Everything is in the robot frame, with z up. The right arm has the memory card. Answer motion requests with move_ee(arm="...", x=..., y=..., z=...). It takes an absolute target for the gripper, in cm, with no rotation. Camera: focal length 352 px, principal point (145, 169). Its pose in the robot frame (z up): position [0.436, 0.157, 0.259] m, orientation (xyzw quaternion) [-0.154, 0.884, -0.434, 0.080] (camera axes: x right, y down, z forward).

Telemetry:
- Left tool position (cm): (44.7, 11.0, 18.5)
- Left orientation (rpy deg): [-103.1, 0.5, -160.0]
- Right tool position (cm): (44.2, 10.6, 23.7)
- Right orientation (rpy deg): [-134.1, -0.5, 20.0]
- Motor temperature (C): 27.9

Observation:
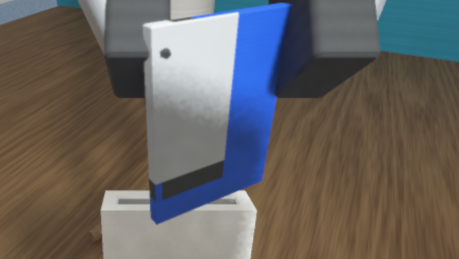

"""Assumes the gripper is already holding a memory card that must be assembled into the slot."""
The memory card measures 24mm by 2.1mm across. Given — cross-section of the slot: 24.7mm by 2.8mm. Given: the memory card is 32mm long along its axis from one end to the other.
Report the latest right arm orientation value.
[-134.1, -0.5, 20.0]
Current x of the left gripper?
44.7 cm
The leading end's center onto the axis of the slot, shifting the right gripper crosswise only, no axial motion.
move_ee(arm="right", x=44.9, y=10.1, z=23.5)
